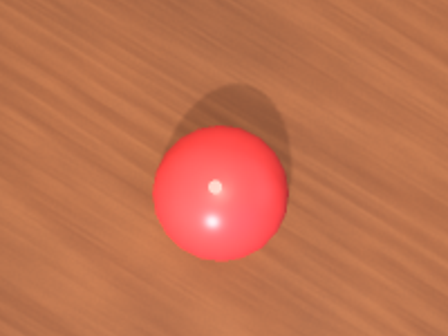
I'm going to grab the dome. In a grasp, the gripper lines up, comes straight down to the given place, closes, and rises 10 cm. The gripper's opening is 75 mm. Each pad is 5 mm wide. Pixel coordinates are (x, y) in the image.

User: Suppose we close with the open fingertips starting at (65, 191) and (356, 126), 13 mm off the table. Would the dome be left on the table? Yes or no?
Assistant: Yes
